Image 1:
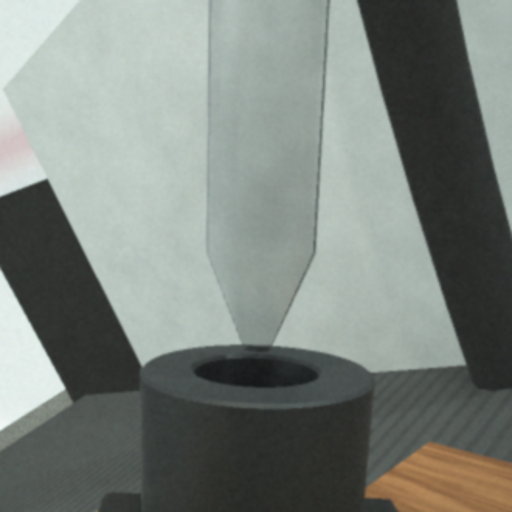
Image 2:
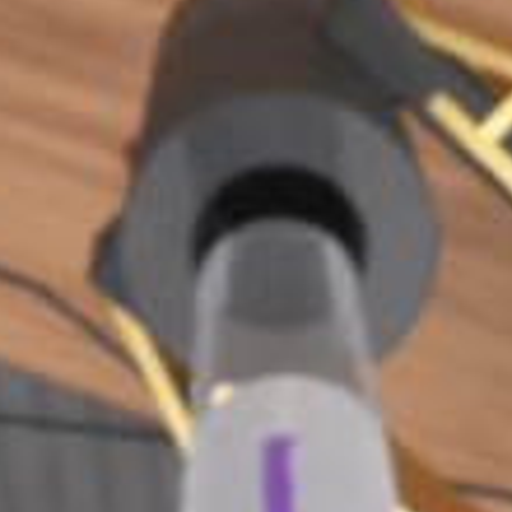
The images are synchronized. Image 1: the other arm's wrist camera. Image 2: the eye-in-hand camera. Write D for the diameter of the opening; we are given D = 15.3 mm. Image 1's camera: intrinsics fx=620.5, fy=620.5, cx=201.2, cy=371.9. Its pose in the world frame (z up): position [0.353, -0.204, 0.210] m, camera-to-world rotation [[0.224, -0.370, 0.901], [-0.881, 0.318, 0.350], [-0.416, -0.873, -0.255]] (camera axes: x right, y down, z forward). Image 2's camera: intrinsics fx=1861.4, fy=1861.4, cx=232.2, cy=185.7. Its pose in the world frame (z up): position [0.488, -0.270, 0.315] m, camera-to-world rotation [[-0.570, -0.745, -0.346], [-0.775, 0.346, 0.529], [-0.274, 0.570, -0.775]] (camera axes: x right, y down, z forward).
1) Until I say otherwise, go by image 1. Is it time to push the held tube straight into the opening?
Yes. It's lined up and straight, so push it straight in.
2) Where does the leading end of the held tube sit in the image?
(256, 348)
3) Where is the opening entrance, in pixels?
(255, 369)
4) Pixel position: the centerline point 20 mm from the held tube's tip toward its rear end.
(262, 179)
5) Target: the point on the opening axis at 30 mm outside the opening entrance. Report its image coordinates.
(265, 107)
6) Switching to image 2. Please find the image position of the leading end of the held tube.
(275, 251)
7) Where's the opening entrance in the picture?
(279, 248)
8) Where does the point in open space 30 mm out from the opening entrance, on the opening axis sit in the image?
(288, 375)
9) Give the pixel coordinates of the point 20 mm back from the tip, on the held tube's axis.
(279, 332)
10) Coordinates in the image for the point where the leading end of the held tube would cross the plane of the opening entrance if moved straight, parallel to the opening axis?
(274, 242)
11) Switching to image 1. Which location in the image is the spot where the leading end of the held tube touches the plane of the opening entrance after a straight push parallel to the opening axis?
(256, 367)
